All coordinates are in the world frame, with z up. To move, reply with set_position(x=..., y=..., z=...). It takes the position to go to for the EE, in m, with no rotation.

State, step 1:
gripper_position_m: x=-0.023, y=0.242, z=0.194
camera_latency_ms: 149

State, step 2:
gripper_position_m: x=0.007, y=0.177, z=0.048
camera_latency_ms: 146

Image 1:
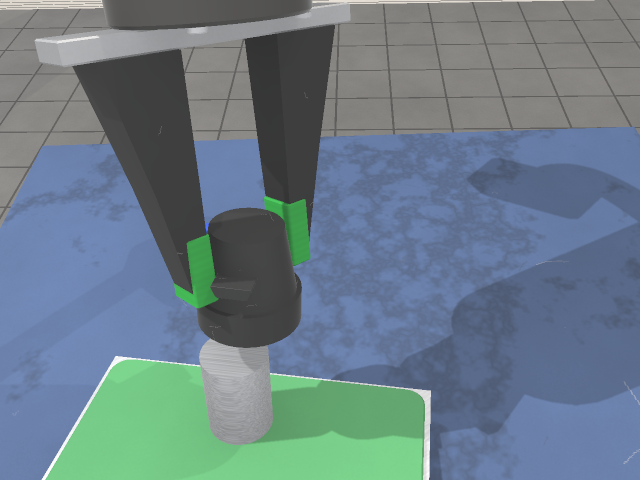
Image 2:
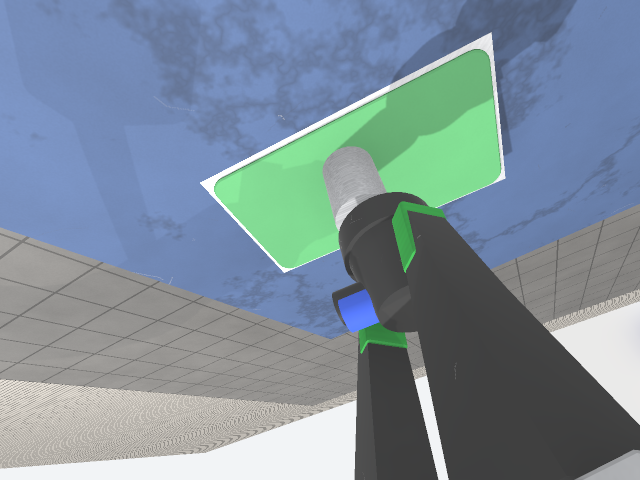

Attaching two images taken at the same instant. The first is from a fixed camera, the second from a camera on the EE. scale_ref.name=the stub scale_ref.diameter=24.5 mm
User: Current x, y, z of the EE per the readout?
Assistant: x=0.007, y=0.177, z=0.048

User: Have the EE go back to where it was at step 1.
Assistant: set_position(x=-0.023, y=0.242, z=0.194)

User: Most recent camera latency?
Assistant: 146 ms
